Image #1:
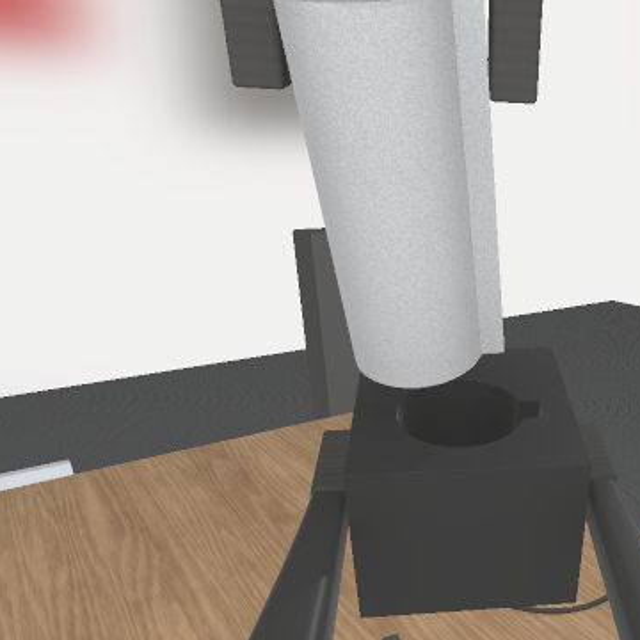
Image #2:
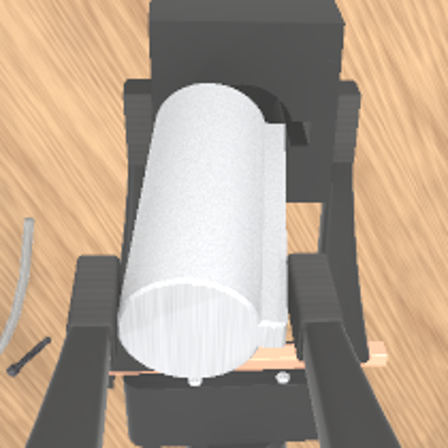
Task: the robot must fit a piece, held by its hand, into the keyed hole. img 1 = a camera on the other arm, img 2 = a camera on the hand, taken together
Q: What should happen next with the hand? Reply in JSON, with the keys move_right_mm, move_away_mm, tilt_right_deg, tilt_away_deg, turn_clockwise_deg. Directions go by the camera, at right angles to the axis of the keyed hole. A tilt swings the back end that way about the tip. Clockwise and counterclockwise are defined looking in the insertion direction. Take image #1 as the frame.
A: {"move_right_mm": 9.5, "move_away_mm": -7.6, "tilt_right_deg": 5, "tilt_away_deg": 7, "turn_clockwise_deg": -1}
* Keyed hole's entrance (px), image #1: (460, 411)
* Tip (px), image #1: (420, 351)
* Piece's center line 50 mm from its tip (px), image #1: (389, 148)
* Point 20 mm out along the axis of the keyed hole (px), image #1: (459, 339)
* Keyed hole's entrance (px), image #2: (241, 133)
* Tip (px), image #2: (211, 130)
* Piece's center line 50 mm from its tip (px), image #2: (198, 247)
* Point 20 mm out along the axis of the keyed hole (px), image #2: (245, 165)
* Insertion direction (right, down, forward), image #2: [-0.10, -0.58, 0.81]
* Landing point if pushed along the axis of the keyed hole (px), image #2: (209, 110)
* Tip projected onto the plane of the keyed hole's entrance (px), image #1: (422, 396)
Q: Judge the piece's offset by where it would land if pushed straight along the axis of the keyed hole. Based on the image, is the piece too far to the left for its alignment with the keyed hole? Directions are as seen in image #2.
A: Yes
